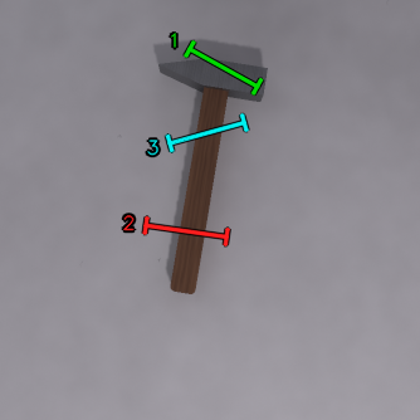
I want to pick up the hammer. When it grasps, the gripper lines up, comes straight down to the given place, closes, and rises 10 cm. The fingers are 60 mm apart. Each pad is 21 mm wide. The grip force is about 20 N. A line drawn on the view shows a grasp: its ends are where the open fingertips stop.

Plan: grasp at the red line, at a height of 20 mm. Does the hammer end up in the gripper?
No
